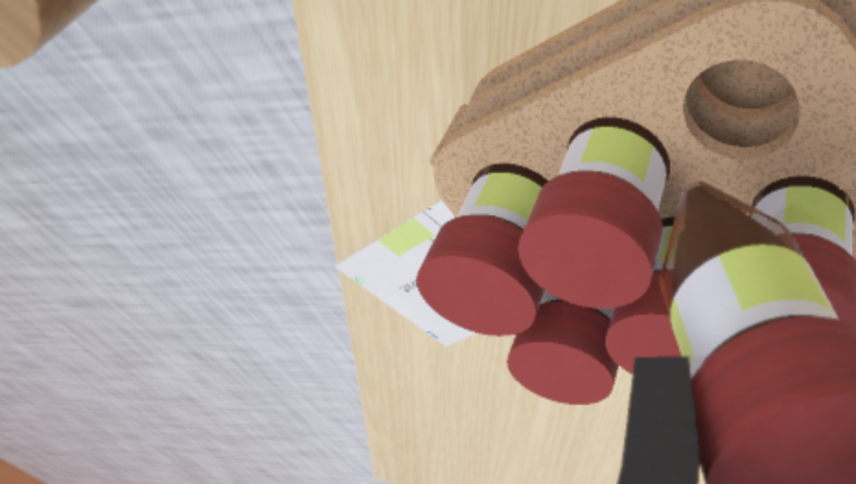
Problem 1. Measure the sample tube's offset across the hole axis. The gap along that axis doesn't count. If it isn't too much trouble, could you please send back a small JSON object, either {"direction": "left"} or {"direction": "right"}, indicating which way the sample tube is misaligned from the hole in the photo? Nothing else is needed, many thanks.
{"direction": "left"}

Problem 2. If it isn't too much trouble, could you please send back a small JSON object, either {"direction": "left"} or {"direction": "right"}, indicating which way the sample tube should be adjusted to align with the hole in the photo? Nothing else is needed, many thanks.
{"direction": "right"}

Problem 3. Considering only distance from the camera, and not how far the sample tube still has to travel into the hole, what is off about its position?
It is too close to the camera

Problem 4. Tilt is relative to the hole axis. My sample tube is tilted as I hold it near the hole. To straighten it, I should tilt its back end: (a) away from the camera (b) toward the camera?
a

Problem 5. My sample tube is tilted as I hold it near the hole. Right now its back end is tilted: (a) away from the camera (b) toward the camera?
b

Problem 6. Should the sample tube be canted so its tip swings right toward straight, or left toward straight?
Right
